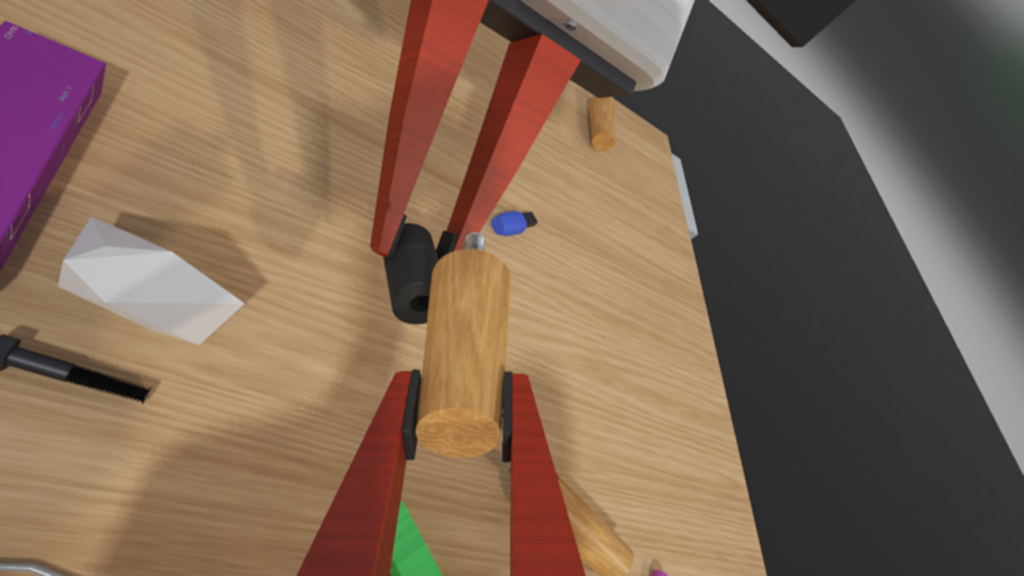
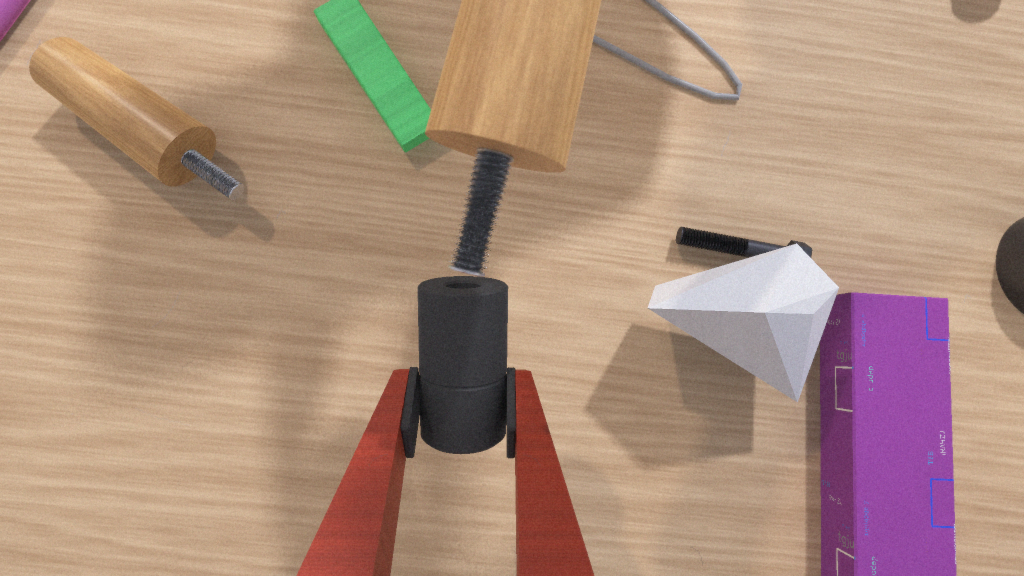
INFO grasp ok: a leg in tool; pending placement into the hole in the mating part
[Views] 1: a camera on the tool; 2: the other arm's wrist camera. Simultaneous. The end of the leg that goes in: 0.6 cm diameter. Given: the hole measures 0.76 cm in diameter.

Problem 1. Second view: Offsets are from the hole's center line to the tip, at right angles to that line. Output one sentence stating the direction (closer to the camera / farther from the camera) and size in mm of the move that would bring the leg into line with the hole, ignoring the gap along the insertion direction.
Move it 35.3 mm farther from the camera.

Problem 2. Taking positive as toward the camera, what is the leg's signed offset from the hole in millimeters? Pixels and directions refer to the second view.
+35.3 mm

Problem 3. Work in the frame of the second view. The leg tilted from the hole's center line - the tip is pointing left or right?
left

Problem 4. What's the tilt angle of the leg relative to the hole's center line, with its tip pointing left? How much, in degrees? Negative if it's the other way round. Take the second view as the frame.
13.8

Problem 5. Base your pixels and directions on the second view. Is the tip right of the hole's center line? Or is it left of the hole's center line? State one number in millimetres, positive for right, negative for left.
0.6

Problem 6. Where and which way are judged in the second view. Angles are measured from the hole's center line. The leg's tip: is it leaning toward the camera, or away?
toward

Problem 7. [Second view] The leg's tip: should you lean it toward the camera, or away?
away
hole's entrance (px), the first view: (421, 304)
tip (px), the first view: (475, 240)
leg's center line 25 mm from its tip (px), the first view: (470, 296)
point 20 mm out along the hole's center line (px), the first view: (430, 347)
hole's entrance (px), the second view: (463, 284)
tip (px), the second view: (466, 272)
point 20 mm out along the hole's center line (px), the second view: (462, 189)
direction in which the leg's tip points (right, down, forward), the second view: [-0.24, 0.97, 0.07]
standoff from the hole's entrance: 9.4 mm
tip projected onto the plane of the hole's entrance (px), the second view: (466, 332)
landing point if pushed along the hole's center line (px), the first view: (468, 221)

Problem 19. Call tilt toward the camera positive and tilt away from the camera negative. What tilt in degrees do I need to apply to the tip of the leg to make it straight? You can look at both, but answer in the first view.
+3.3°
